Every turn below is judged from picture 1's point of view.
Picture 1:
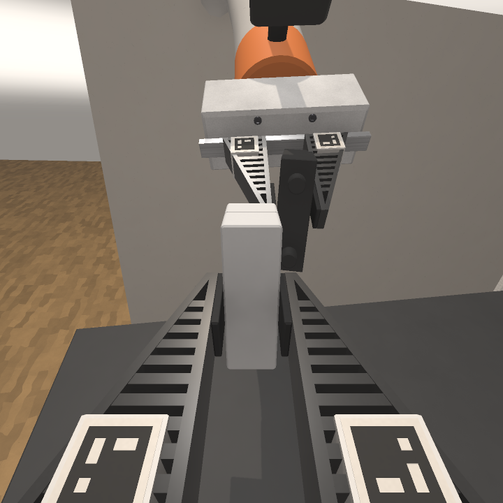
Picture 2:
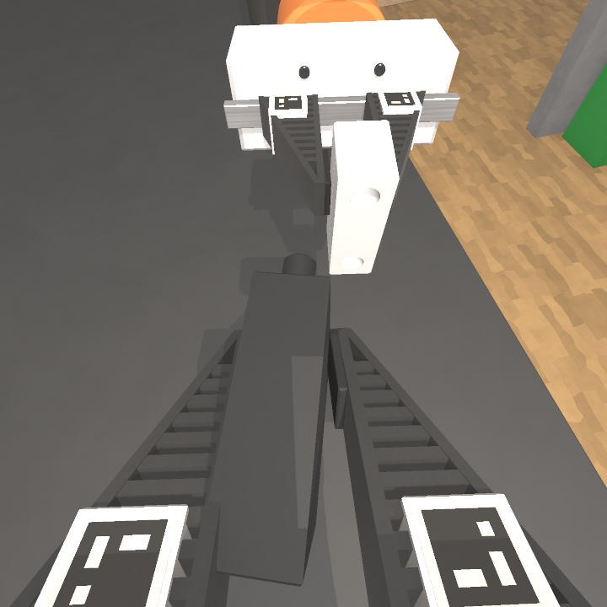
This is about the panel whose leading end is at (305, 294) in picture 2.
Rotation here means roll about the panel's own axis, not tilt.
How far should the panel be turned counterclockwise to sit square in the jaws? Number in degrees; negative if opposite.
5

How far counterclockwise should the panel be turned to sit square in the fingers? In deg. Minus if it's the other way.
5

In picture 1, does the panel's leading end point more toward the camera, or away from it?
Toward
